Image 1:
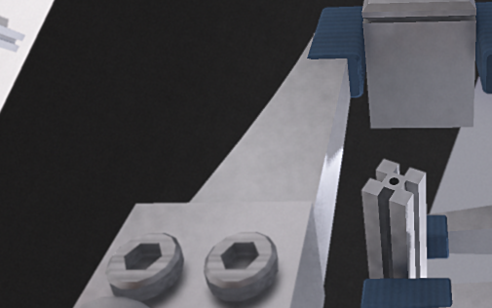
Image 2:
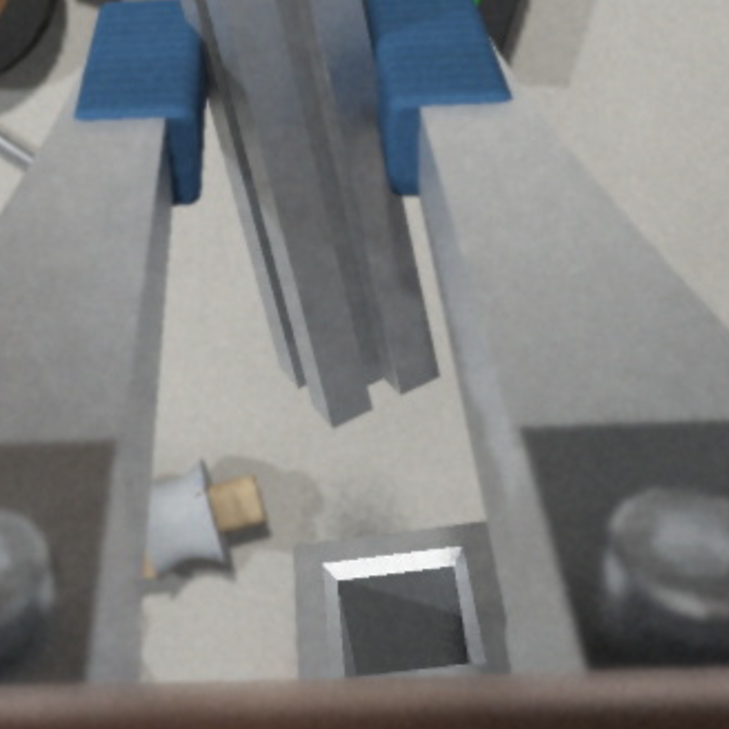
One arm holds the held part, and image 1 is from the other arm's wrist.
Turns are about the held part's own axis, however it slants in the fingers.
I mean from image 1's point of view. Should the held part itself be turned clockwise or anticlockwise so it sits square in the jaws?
anticlockwise
